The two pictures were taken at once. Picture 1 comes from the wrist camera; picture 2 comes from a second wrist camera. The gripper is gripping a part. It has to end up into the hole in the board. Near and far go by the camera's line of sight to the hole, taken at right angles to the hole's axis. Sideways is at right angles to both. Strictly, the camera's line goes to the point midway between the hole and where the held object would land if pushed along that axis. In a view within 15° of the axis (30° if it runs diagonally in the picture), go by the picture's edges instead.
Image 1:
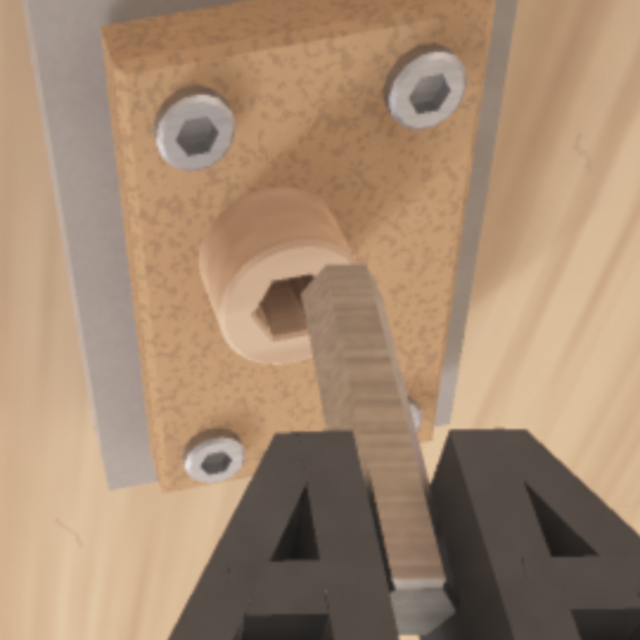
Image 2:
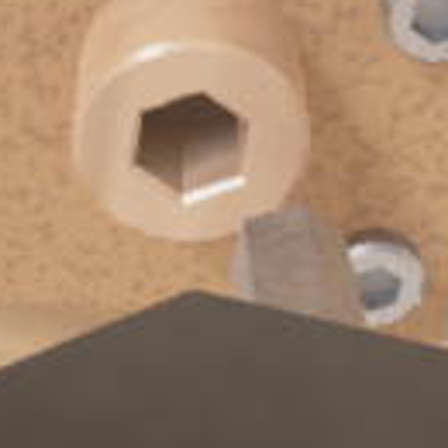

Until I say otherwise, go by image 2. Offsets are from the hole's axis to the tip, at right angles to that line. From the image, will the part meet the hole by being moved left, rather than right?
Yes
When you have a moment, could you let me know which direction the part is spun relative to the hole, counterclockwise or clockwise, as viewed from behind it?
Clockwise
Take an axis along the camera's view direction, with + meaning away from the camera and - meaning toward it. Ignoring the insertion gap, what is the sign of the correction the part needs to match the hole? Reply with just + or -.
-
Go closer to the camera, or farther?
Closer.
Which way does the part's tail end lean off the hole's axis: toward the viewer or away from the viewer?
Toward
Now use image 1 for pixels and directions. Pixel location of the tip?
[340, 290]
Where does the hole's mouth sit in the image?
[293, 307]
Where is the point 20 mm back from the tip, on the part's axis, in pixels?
[383, 483]
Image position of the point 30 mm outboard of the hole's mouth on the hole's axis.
[416, 586]
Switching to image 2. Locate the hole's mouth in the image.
[192, 147]
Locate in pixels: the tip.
[286, 253]
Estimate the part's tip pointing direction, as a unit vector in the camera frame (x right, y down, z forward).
[-0.09, -0.30, 0.95]
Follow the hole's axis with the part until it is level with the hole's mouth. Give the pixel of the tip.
[280, 192]
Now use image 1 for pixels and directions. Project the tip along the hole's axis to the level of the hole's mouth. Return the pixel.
[320, 251]
